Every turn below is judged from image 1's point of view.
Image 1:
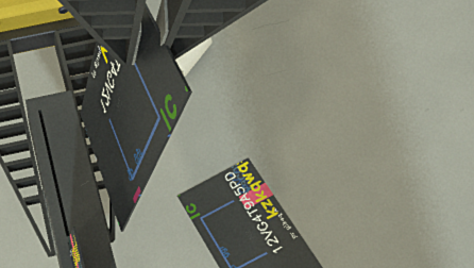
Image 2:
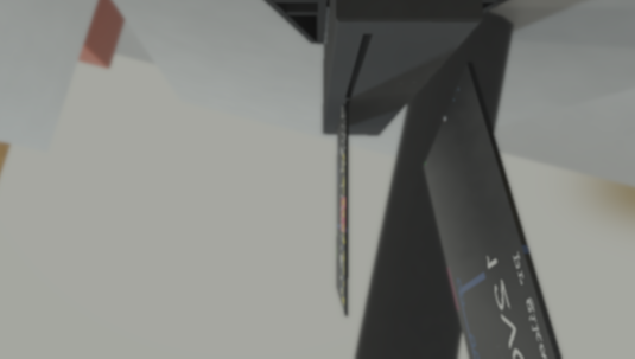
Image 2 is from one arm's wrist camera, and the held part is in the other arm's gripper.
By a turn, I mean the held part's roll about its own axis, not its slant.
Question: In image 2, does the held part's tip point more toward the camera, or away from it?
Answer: Away

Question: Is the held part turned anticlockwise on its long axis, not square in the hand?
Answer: Yes
